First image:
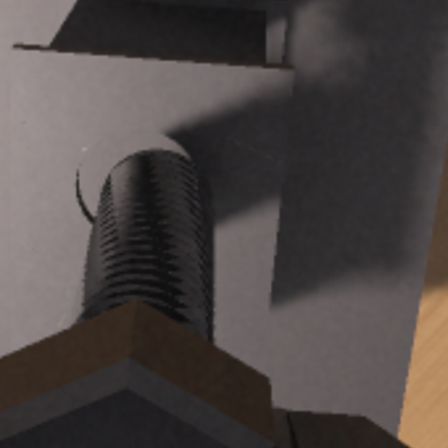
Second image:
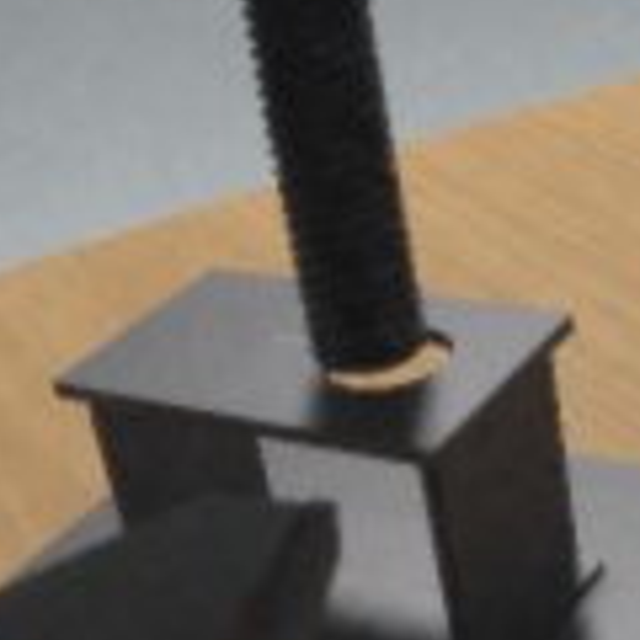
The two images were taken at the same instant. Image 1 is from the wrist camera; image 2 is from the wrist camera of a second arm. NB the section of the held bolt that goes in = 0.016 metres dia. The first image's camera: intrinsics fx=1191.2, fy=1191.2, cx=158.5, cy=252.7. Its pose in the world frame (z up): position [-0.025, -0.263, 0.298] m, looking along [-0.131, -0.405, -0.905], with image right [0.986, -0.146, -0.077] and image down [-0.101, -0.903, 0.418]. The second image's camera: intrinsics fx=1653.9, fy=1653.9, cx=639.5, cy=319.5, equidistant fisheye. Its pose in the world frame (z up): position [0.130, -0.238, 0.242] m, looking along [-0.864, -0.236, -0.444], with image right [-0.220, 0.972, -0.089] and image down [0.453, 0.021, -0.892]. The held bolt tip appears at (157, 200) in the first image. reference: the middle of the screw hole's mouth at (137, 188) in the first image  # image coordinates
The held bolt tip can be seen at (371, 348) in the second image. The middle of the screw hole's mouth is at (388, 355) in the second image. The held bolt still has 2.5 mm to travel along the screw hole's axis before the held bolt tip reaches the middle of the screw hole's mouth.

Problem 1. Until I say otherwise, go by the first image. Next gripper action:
Shift the held bolt 3.0 mm left. Then slide it straight in.
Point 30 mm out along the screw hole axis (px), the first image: (114, 283)
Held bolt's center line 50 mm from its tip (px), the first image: (135, 389)
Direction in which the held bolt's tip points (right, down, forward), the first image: [0.04, -0.42, 0.91]
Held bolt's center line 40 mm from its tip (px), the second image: (316, 61)
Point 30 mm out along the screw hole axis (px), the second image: (352, 144)
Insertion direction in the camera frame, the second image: [0.09, 0.89, 0.44]
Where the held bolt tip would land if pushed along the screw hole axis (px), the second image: (374, 365)
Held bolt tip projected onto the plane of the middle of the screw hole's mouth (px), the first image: (158, 193)
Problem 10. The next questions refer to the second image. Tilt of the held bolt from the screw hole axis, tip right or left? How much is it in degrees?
Right, 1°
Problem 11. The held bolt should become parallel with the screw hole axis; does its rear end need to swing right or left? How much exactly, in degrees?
Right, 1°
